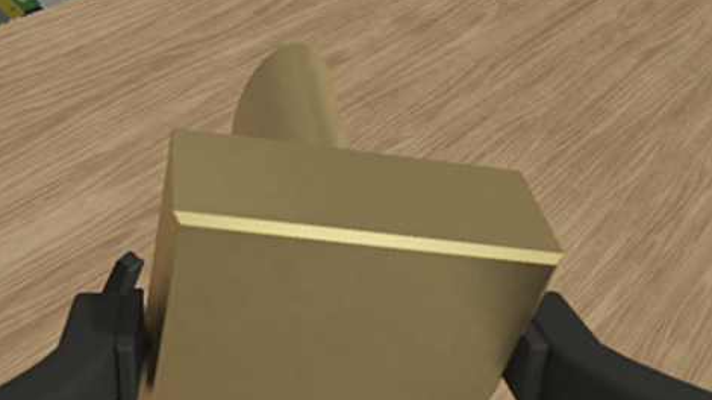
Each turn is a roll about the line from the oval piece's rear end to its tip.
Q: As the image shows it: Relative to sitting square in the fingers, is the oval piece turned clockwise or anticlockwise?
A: Clockwise
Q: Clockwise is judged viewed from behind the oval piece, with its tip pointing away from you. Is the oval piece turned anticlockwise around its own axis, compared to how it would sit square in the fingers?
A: No
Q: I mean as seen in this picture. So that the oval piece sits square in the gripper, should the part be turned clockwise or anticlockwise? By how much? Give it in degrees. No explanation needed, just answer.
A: Anticlockwise, 9°
